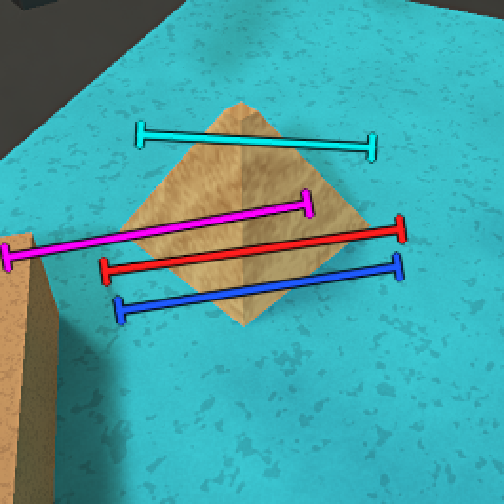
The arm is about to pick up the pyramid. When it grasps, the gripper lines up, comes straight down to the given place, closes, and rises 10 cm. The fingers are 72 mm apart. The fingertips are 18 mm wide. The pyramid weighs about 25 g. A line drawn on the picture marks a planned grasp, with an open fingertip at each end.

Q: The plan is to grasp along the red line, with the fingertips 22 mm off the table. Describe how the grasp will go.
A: The fingers miss it, and close on air.
